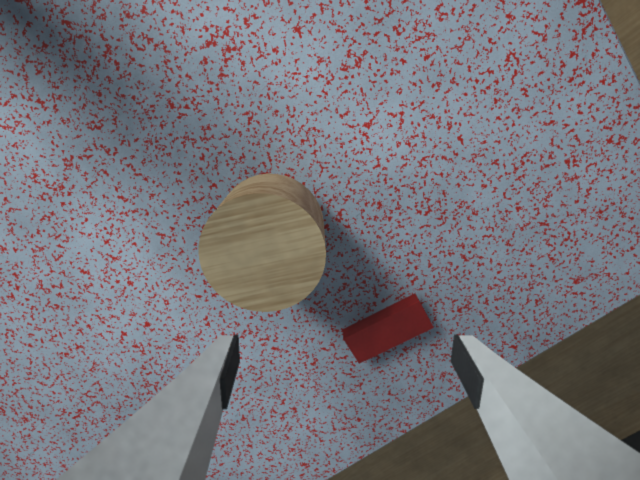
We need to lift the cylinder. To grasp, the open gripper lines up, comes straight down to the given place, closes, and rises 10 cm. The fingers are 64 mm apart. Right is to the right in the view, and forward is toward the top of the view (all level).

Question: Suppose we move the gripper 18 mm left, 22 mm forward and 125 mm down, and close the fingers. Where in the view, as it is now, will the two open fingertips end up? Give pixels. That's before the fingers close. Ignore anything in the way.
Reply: (242, 186) and (356, 187)

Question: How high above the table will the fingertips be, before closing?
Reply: 34 mm

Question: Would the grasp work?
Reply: No.

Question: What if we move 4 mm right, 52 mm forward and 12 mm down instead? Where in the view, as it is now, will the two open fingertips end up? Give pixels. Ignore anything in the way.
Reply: (248, 167) and (470, 168)

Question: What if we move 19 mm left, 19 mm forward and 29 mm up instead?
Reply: (125, 349) and (416, 349)
